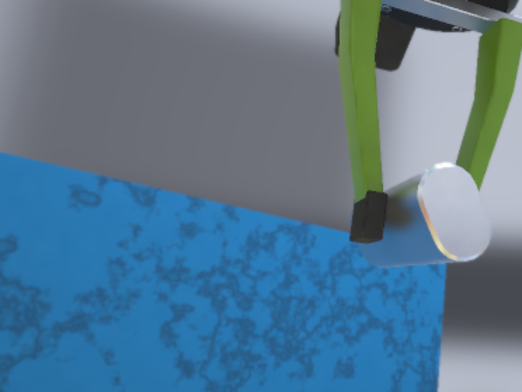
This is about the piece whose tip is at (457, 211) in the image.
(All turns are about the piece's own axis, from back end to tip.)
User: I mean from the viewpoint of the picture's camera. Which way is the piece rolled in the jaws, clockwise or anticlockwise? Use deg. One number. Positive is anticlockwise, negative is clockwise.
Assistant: 30.7
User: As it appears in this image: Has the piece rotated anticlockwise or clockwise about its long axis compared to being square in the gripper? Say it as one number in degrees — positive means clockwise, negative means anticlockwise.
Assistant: -30.7
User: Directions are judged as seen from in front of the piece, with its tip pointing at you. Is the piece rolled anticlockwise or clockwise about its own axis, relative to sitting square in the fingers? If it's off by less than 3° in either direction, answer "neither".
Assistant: anticlockwise
